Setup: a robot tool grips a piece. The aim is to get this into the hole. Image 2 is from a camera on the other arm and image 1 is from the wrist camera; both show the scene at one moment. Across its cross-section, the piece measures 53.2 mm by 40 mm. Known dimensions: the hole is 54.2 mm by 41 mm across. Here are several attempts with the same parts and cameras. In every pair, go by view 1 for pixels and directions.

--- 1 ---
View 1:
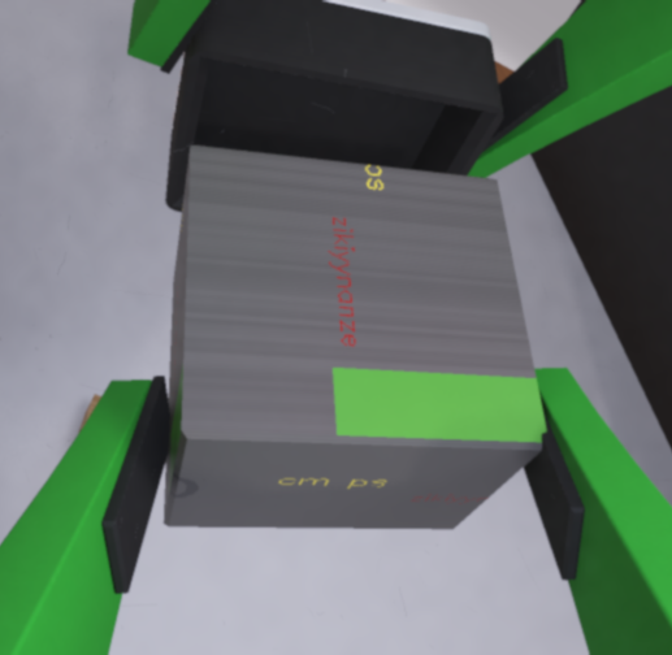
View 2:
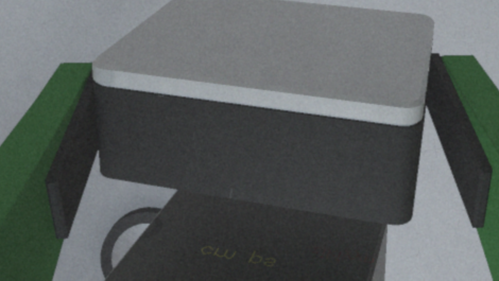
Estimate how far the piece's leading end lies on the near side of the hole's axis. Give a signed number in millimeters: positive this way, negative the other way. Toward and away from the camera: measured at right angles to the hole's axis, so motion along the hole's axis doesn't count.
8

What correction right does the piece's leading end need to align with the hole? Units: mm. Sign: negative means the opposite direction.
0

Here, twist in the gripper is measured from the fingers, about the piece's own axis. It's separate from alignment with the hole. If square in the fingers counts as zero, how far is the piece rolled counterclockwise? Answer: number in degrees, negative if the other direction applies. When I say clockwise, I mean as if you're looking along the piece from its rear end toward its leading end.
-14

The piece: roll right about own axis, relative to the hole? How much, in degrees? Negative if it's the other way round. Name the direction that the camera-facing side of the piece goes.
-2
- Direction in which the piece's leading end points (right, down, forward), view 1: [-0.07, -0.86, 0.50]

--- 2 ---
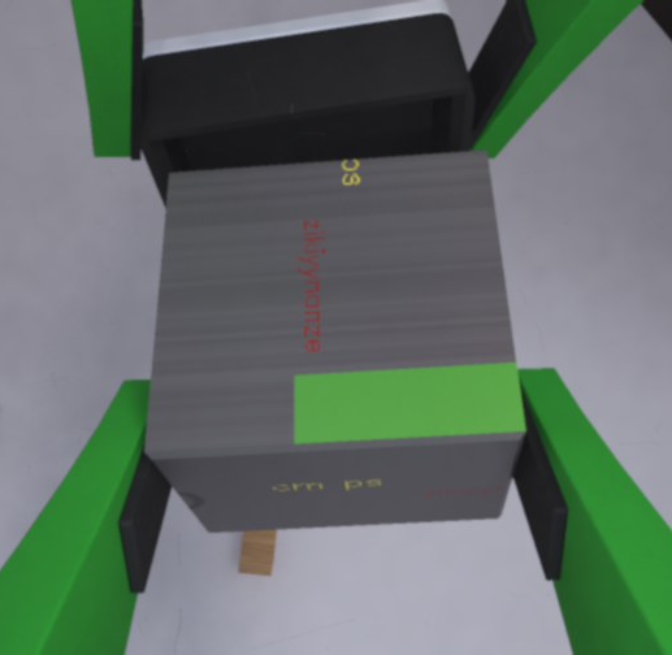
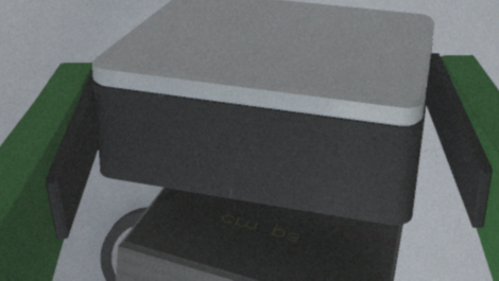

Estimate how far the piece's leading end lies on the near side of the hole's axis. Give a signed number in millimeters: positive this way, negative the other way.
8

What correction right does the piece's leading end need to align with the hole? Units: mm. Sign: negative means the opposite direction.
-2

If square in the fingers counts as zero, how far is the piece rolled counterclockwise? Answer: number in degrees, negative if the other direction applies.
4

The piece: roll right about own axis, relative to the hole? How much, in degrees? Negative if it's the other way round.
-1
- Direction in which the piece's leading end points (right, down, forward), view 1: [-0.03, -0.88, 0.48]

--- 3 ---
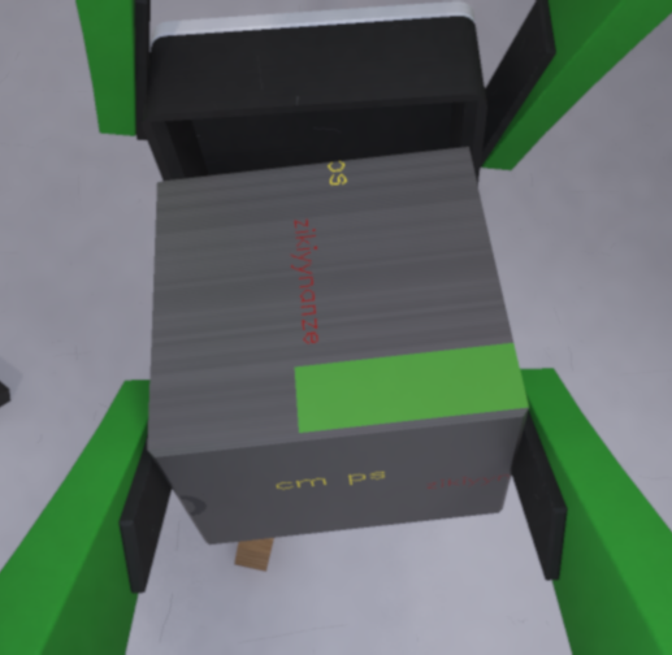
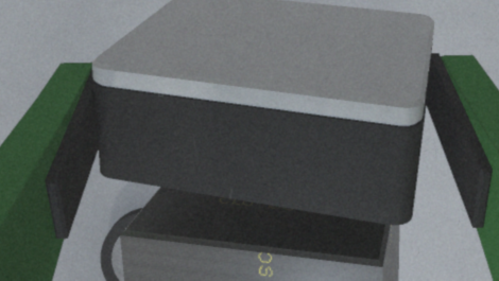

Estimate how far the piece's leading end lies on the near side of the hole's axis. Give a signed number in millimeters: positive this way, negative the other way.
3

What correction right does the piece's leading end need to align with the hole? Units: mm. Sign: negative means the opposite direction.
0

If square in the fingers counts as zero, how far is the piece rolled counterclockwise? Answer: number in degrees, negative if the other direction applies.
3

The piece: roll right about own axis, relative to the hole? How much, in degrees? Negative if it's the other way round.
0
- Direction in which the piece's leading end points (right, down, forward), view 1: [-0.09, -0.84, 0.54]

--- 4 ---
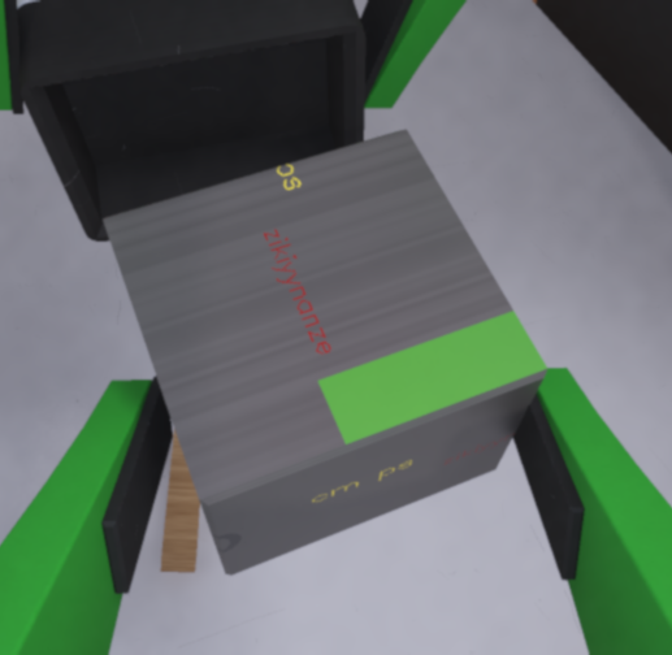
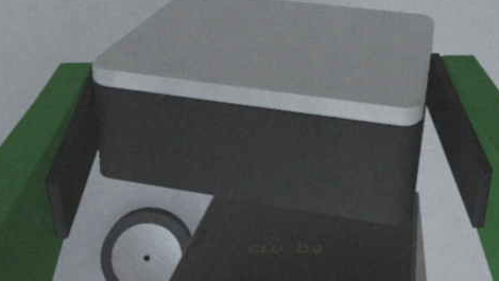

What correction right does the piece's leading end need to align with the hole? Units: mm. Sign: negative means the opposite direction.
-6

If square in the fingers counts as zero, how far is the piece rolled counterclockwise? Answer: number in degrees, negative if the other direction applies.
-2

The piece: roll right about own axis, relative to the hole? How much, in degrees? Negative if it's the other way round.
2
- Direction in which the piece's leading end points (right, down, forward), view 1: [-0.38, -0.81, 0.45]
